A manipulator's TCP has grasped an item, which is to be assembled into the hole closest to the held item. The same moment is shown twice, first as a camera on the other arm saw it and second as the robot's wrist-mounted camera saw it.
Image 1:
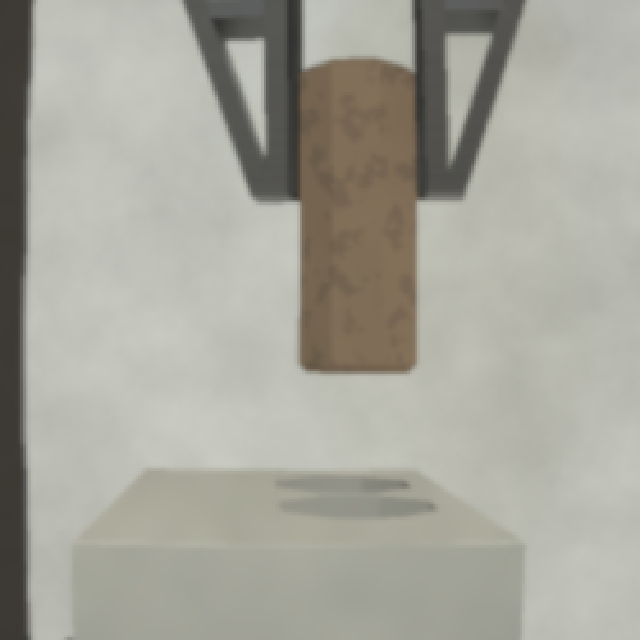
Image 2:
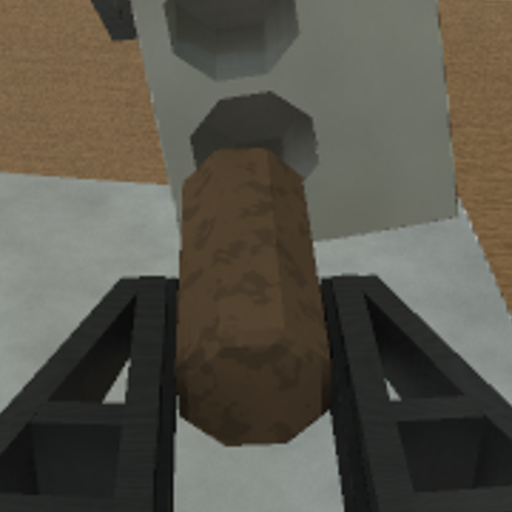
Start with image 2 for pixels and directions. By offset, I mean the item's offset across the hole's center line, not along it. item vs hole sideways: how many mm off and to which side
1.7 mm, left
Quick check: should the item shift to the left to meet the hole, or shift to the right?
It should shift to the right.
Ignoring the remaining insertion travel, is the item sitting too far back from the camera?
No.
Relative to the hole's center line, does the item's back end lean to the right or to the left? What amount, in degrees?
0°
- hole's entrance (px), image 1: (341, 484)
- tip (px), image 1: (358, 372)
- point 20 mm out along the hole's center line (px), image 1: (343, 302)
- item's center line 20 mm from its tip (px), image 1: (358, 190)
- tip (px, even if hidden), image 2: (243, 196)
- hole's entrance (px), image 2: (255, 150)
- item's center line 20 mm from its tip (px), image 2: (249, 303)
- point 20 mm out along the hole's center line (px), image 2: (262, 240)
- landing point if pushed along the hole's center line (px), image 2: (240, 145)
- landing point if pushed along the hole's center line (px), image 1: (357, 485)
